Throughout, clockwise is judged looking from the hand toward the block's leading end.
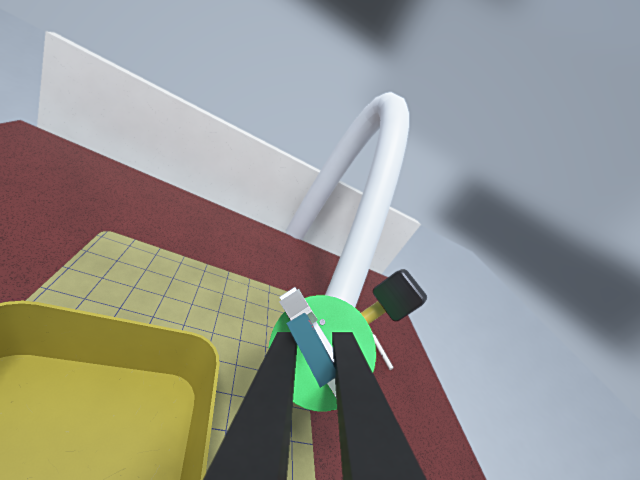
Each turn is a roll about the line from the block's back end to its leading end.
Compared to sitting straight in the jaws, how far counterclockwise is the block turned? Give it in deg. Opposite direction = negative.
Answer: 30
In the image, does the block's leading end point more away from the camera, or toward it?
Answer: Away
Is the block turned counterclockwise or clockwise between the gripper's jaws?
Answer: Counterclockwise
